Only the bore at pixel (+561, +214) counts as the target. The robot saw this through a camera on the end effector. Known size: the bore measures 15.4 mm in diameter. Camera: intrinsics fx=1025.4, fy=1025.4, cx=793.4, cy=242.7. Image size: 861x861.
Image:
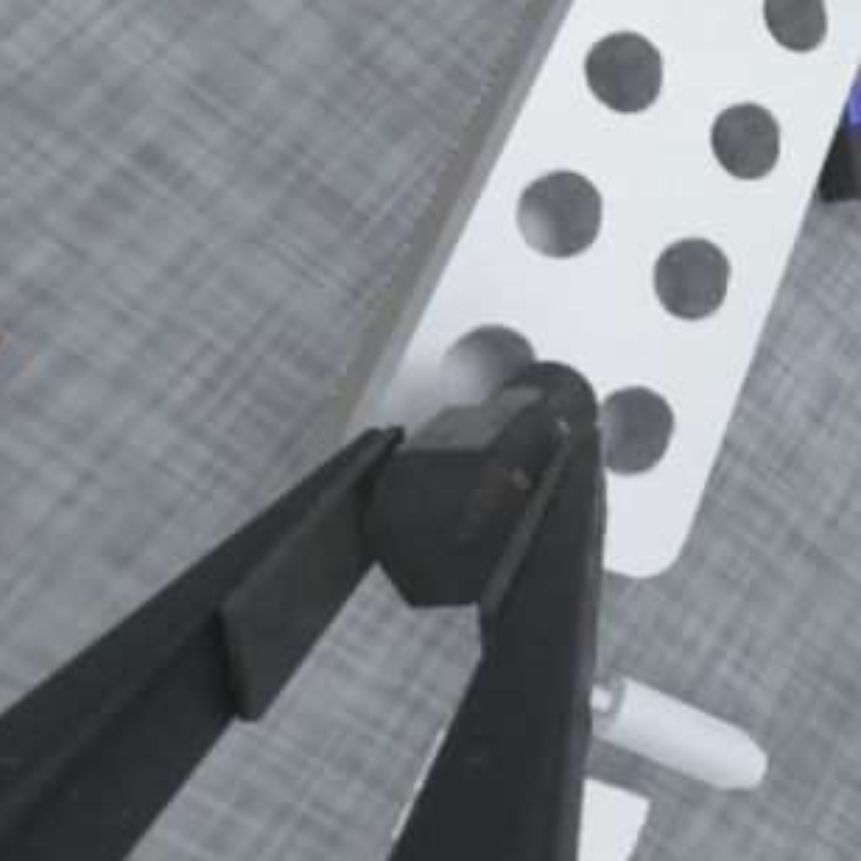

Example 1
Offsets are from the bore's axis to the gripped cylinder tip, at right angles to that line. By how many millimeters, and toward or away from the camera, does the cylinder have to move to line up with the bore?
17 mm away from the camera.
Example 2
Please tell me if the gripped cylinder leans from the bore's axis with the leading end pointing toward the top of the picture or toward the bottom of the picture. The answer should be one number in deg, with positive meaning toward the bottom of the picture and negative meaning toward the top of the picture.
-6
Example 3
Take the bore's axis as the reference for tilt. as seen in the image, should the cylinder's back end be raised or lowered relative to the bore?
it should be raised.
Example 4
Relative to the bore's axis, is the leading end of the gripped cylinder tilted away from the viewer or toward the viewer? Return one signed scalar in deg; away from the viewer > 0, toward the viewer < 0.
32
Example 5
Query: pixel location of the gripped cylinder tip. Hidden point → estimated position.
x=551, y=405
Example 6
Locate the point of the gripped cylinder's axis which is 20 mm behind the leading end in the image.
x=516, y=447
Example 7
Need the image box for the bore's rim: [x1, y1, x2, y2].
[519, 172, 602, 256]
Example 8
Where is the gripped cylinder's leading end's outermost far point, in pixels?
x=588, y=398
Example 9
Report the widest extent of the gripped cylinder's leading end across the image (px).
77 px
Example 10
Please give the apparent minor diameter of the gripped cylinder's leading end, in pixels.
73 px
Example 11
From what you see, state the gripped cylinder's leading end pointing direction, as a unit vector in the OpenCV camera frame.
[0.00, -0.12, 0.99]
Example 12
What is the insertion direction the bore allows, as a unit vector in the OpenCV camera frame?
[-0.48, 0.13, 0.87]
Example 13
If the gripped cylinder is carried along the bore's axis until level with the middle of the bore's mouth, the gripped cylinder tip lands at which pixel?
x=514, y=404
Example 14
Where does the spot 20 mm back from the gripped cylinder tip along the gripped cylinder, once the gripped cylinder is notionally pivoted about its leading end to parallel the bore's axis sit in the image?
x=592, y=407
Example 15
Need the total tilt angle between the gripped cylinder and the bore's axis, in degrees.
32°
